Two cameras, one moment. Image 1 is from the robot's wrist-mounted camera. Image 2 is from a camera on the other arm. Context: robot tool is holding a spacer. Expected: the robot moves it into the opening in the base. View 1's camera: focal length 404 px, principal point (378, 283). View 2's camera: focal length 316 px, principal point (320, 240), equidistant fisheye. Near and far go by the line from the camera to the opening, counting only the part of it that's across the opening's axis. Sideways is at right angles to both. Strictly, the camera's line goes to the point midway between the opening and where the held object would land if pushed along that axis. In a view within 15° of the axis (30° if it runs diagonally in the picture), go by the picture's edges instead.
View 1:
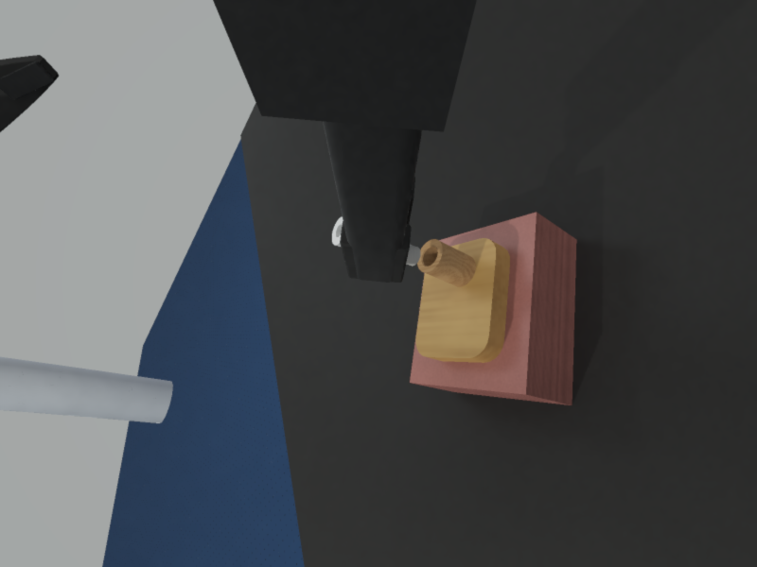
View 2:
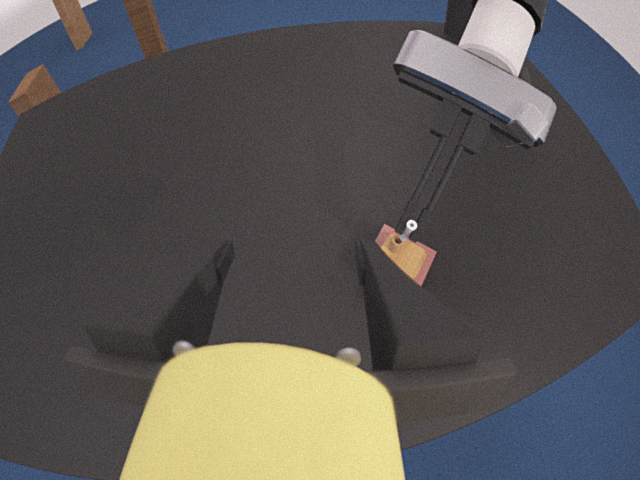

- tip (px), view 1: (414, 256)
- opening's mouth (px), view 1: (429, 255)
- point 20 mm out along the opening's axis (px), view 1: (383, 234)
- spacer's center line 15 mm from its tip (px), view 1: (375, 243)
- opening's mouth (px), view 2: (398, 240)
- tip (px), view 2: (403, 237)
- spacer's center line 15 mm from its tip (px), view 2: (407, 231)
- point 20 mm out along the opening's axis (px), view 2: (403, 229)
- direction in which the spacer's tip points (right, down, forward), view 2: [-0.02, 0.37, 0.93]
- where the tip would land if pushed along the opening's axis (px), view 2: (401, 241)
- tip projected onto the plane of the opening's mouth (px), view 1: (429, 263)
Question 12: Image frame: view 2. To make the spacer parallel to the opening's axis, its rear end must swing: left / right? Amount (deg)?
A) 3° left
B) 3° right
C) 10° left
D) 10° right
A
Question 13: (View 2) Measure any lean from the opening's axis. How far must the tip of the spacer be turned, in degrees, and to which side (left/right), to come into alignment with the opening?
3 degrees, right
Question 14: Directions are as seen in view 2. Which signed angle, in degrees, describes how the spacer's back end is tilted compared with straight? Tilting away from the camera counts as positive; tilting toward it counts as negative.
-3°
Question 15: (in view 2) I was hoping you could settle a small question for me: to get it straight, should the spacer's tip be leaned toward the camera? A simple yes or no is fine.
Yes
